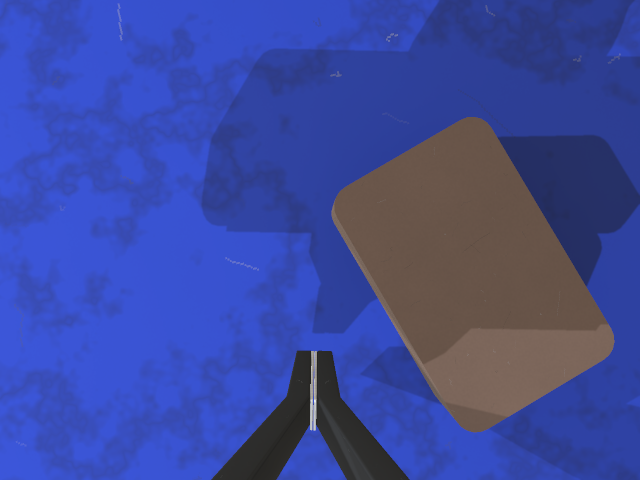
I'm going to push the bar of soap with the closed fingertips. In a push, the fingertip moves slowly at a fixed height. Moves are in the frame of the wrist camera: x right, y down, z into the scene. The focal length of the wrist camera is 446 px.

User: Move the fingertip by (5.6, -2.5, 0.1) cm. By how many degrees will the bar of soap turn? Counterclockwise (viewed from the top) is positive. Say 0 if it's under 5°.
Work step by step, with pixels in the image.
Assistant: The push goes from (314, 365) to (481, 290).
In the image, it goes mostly right.
The center of mass is at (460, 271).
The push's line passes below the center of mass.
Pushing right, below the center of mass, turns it counterclockwise.
Answer: 20
